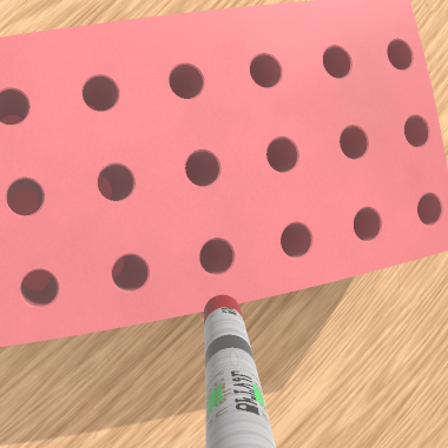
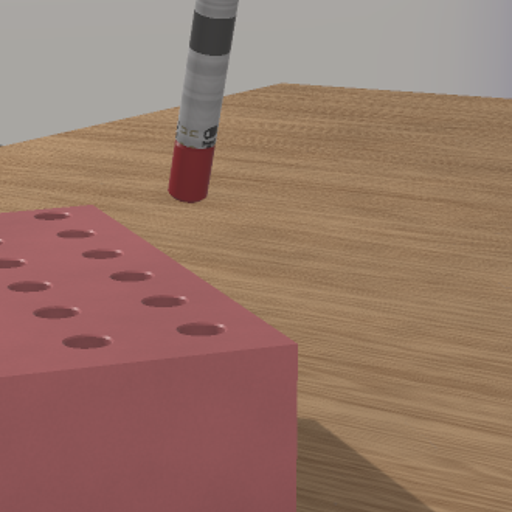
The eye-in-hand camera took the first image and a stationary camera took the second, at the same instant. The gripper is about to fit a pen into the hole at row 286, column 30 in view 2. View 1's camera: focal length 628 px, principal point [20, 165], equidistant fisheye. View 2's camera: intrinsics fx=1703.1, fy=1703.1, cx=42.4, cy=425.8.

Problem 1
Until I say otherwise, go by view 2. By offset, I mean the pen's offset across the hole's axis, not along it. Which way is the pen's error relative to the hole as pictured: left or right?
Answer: Right
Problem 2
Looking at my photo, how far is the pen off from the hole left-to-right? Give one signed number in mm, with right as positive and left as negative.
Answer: +39.3 mm
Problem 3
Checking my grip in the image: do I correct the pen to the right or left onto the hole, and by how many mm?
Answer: Left, 39.3 mm
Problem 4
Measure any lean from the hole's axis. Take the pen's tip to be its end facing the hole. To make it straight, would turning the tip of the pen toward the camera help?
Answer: Yes
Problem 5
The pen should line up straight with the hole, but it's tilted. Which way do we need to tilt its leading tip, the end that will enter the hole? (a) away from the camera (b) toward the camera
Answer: b
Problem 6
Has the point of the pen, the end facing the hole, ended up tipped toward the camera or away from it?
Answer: Away from it
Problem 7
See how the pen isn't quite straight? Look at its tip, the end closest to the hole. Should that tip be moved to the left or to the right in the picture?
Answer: Right
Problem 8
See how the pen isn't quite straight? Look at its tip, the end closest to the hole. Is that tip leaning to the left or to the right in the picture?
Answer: Left
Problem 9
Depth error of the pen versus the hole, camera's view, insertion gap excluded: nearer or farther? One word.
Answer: farther
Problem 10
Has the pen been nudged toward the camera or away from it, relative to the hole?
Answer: Away from it
